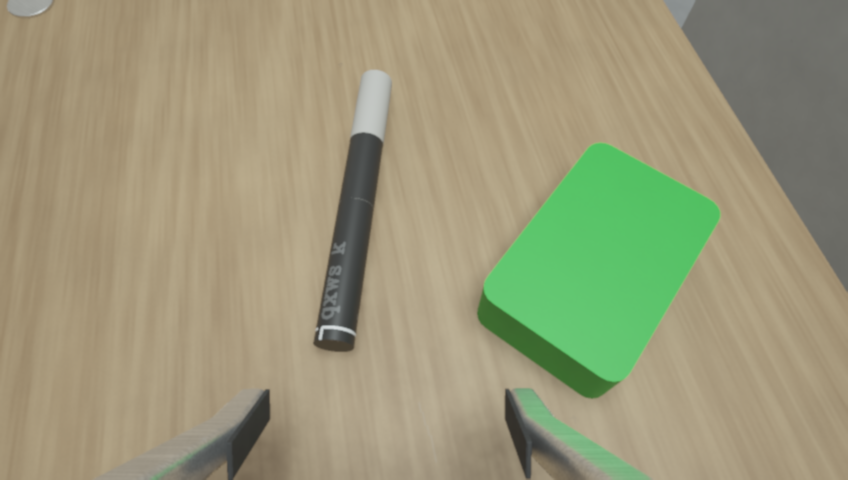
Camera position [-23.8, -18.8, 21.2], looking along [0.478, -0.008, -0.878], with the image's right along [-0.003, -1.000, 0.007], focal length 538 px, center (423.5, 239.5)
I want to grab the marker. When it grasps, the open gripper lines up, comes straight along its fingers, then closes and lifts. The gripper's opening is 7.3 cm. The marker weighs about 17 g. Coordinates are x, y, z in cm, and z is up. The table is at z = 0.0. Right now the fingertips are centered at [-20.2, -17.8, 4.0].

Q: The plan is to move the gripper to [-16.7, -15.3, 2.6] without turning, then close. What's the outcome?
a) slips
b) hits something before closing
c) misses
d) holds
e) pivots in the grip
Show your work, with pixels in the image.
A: Open fingertips: [224, 313] and [423, 312]
Their height above the table: 2.6 cm
Way in: clear.
Between the pads: nothing. They close 0.9 cm short of it.
Answer: c
